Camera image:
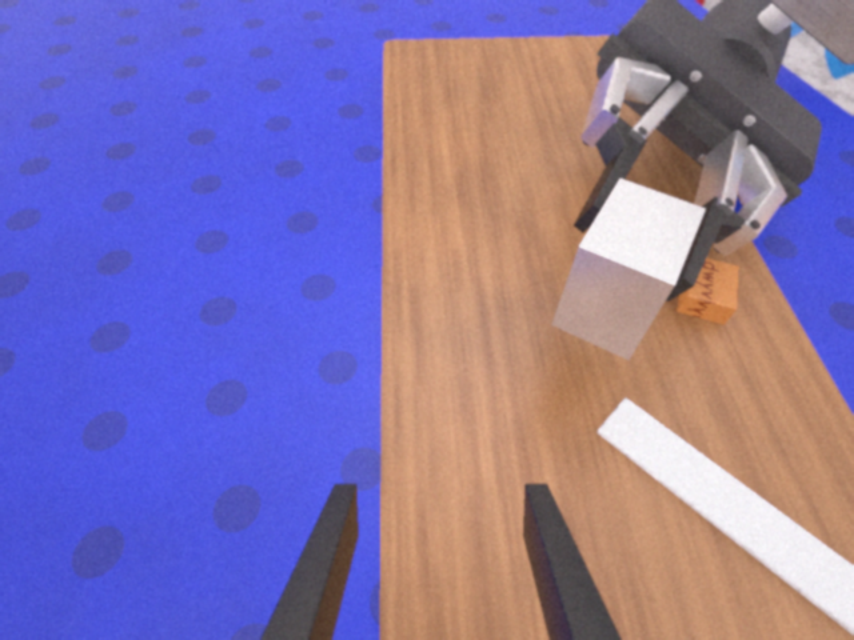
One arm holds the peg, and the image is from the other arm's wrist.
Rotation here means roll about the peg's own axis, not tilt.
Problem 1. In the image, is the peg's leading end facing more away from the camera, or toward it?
Toward
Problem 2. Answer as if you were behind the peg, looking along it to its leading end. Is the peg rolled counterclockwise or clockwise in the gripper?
Clockwise
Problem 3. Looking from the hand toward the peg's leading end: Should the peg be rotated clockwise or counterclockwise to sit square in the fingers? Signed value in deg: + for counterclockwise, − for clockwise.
22
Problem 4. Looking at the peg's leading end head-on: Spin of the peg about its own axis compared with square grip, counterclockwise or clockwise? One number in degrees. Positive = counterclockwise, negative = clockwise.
22
